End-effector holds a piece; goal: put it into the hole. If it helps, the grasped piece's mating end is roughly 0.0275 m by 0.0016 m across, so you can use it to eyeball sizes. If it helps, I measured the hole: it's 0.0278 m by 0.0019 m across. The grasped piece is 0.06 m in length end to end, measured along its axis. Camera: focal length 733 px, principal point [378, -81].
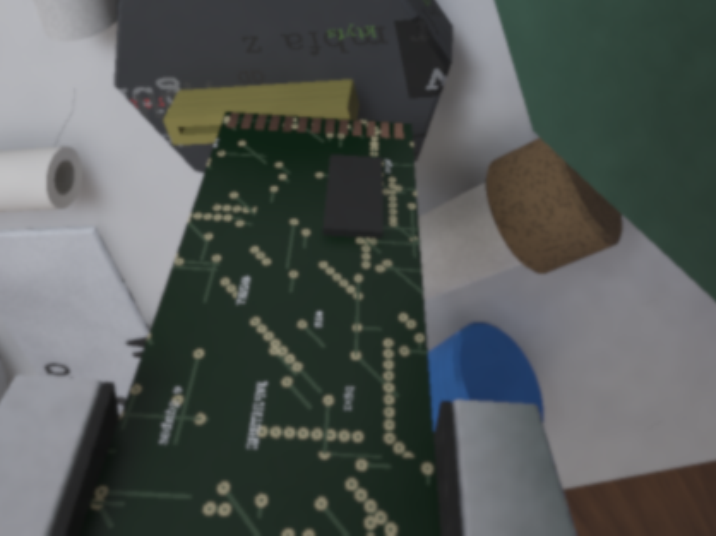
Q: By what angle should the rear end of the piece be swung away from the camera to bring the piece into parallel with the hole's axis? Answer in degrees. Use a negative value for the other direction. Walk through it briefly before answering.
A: Tip at [318, 121]
50 mm back along its center line: [272, 472]
If it were straight, that would be at [216, 522]
The difference has a component of 51.4 px nearer to the camera
At about 5.73 px/mm, that's 51.4 / 5.73 = 9.0 mm
Its rear end leans asin(9.0 / 50) = 10° that way, so its tip points further from the camera
=> 10
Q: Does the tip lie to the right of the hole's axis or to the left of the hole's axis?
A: Right
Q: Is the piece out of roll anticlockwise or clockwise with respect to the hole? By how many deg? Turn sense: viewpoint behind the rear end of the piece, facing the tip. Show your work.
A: Across its tip, its midline runs from [225, 115] to [411, 127]
Matched to the hole, that would run from [228, 133] to [410, 108]
So it's rolled about 14° clockwise
=> 14 degrees clockwise
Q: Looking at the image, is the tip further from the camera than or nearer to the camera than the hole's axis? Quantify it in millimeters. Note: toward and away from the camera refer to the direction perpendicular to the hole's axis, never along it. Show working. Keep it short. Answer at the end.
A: Tip at [318, 121], hole at [257, 127]
Gap along the axis ≈ 8.2 mm
Pushed straight in, it lands at [328, 84]
Its miss has a component of 61.3 px nearer to the camera
Scale that way ≈ 4.59 px/mm
Offset = 61.3 / 4.59 = 13.4 mm
=> 13.4 mm nearer
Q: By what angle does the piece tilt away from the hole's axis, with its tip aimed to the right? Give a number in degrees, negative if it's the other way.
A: -3
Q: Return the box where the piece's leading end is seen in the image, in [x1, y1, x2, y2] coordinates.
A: [225, 110, 411, 131]
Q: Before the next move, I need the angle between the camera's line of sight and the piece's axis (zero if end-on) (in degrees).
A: 35
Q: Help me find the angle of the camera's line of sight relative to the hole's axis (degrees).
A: 46
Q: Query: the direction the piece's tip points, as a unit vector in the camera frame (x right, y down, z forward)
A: [0.00, -0.33, 0.95]
